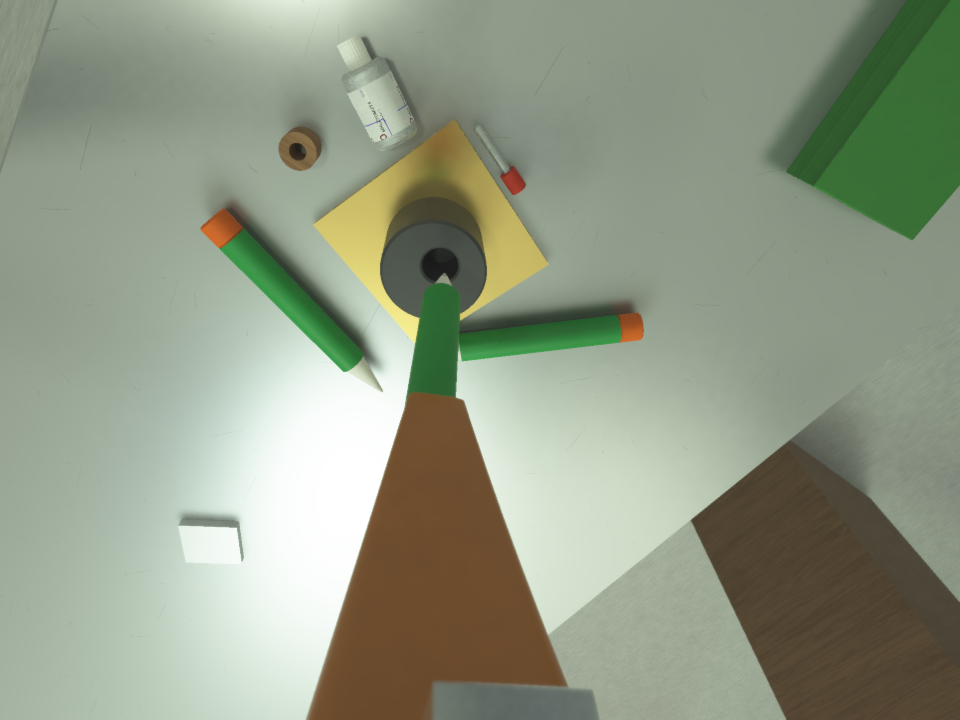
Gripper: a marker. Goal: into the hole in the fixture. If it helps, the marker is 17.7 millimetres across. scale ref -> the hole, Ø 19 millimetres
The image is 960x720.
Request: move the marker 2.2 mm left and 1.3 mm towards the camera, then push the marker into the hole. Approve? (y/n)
No. Swing the marker's back end 2.9 deg right, pivoting on its leading end. Then make that move, and guide it straight in.
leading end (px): (444, 274)
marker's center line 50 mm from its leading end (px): (439, 322)
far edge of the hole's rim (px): (440, 283)
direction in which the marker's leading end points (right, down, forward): [-0.01, -0.55, 0.83]
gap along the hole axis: 8.2 mm
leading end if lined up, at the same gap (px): (440, 272)
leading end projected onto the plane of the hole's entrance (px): (444, 268)
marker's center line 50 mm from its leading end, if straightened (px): (445, 320)
